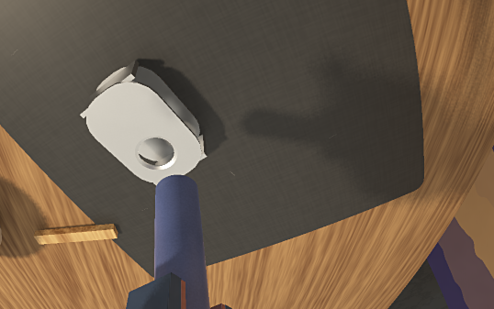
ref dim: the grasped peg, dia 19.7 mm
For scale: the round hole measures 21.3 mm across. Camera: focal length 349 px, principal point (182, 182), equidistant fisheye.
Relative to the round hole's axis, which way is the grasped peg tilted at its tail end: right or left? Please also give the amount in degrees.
Right, 2.4°
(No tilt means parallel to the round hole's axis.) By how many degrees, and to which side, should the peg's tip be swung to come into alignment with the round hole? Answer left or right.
2.4 degrees, right
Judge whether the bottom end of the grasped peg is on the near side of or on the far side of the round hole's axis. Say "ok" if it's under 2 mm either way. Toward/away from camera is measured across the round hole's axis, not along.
Near side
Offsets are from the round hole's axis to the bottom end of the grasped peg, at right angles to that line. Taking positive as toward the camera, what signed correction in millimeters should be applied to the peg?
-14 mm
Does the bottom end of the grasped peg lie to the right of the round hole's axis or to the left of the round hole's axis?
Right
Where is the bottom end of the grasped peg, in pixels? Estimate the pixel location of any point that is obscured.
(176, 190)
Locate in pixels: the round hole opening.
(156, 153)
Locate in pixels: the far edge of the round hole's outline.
(155, 167)
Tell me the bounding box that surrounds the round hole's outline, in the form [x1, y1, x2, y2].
[138, 138, 174, 167]
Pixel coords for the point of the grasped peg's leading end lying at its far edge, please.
(175, 205)
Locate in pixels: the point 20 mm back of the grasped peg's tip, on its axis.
(178, 223)
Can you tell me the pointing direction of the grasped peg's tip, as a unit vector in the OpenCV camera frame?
[-0.04, -0.68, 0.73]
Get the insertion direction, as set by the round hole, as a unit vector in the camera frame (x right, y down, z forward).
[0.00, -0.67, 0.75]
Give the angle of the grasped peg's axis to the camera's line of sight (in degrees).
43.9°
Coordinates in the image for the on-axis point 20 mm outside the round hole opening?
(154, 175)
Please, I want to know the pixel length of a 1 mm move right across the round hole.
1.7
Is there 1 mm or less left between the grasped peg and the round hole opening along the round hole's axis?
No
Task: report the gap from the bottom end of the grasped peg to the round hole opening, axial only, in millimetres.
46 mm
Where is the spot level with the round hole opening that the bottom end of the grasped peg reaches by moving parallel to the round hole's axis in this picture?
(177, 134)
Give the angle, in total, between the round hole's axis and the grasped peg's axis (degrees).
2.5°
